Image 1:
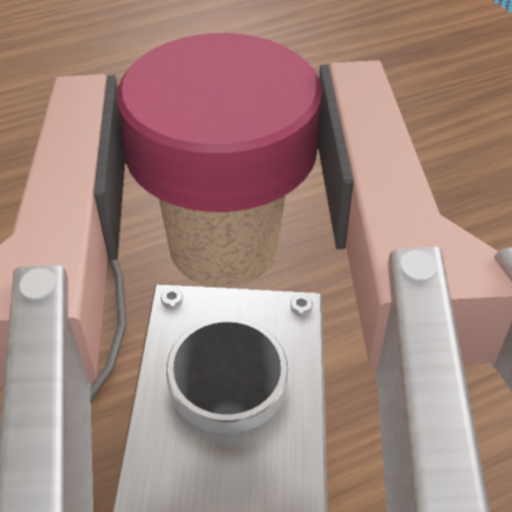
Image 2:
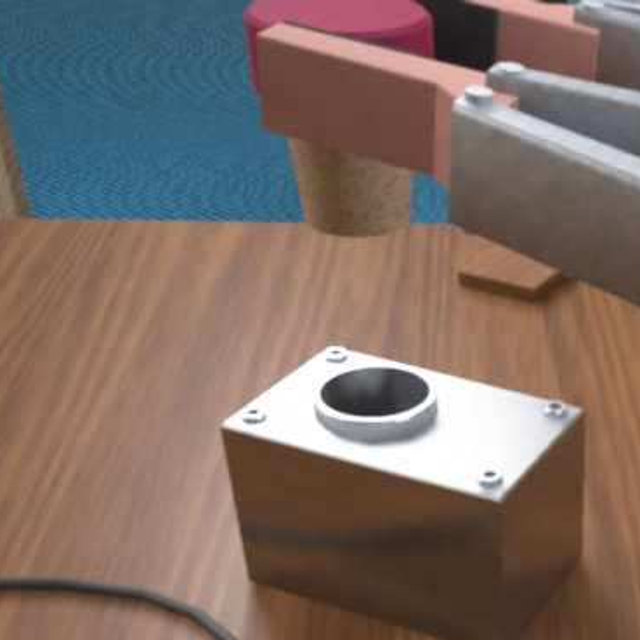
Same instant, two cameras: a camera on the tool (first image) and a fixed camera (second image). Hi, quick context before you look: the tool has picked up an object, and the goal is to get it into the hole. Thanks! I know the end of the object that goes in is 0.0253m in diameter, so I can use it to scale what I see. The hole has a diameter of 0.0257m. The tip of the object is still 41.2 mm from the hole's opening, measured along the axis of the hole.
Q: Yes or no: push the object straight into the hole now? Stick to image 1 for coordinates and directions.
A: Yes. It's lined up and straight, so slide it straight in.

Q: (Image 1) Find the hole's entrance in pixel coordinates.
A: [227, 365]

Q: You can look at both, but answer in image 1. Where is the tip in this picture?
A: [223, 245]

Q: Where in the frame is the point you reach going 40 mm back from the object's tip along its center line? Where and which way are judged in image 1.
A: [218, 84]

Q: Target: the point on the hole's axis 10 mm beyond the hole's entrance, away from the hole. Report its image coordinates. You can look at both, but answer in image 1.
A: [226, 339]

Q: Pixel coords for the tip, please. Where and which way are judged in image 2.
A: [358, 217]

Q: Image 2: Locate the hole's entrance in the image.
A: [375, 391]

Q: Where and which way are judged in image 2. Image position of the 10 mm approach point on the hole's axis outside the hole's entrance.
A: [371, 351]

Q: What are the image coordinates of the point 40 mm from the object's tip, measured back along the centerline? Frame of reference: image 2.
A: [338, 12]

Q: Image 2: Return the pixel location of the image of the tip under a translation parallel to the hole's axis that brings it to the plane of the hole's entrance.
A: [375, 391]

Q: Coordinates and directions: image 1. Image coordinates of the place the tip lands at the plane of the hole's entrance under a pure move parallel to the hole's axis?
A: [227, 365]
